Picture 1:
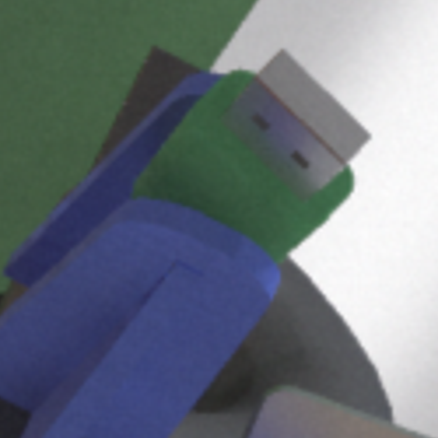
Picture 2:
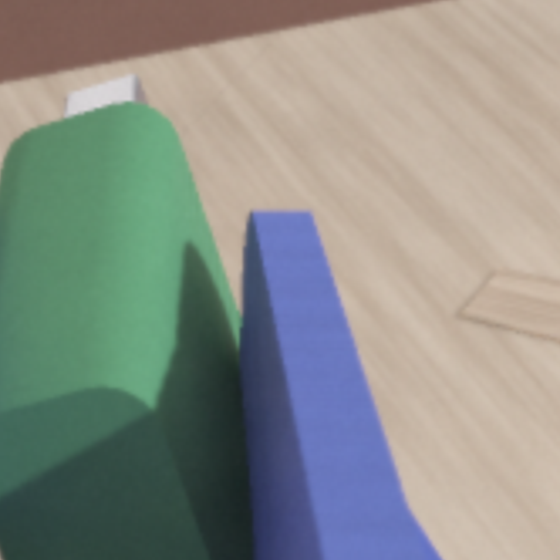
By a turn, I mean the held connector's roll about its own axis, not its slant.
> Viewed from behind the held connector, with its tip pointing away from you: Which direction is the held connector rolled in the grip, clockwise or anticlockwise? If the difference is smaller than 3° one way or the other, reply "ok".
anticlockwise
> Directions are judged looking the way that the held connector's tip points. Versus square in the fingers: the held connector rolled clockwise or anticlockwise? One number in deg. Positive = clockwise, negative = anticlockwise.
-18
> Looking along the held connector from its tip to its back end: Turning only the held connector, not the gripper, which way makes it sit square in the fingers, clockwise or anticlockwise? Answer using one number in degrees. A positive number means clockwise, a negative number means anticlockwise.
-18
